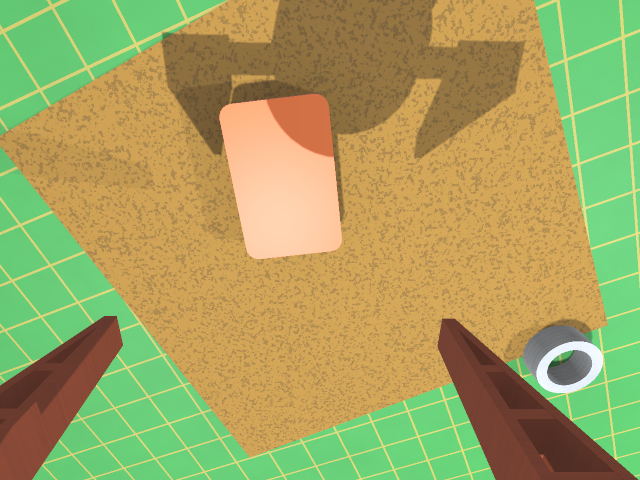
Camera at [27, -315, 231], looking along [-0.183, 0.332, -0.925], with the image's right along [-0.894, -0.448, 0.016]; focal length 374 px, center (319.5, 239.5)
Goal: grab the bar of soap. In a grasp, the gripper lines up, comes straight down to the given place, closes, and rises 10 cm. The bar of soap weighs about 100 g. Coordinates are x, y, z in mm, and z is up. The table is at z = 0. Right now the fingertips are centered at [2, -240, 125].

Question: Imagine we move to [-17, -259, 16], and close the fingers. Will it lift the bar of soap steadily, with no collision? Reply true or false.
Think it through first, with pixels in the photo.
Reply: Open fingertips: [246, 209] and [427, 212]
Their height above the table: 16 mm
Way in: a finger hits the bar of soap at [244, 224].
Answer: false

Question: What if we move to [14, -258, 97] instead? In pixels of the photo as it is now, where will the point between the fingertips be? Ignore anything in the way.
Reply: [277, 242]

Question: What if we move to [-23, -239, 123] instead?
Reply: [344, 358]
